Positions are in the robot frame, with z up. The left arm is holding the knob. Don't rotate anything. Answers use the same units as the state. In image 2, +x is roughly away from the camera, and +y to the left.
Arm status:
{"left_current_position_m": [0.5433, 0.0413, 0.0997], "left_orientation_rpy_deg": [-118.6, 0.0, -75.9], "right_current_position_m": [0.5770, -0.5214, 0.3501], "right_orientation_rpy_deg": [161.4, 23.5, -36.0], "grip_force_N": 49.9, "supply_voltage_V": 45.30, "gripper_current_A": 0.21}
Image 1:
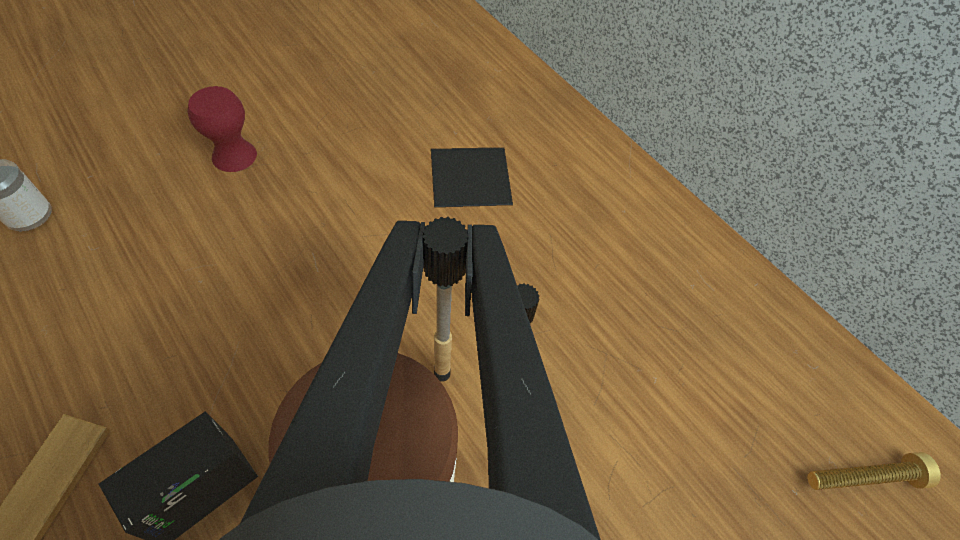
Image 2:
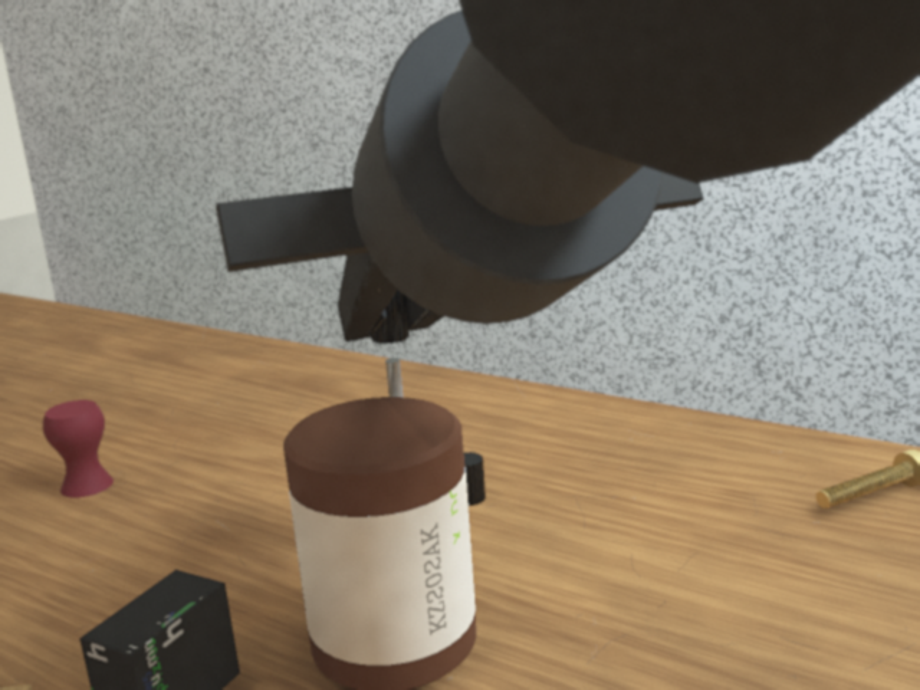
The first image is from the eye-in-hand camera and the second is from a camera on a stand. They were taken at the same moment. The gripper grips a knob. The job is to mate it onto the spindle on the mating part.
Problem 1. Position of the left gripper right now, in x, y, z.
[0.5433, 0.0413, 0.0997]
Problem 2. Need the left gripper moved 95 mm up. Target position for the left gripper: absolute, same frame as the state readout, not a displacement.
[0.5433, 0.0413, 0.1947]
